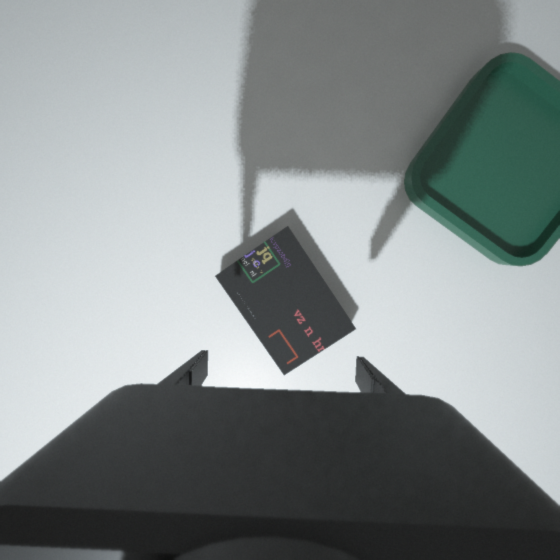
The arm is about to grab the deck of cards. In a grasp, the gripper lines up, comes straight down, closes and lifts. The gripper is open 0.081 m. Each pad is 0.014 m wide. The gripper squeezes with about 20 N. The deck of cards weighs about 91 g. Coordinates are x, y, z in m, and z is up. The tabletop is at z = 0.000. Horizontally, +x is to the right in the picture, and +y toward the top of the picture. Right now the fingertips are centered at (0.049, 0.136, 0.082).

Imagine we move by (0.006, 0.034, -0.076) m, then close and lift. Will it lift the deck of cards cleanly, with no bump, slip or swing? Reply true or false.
false
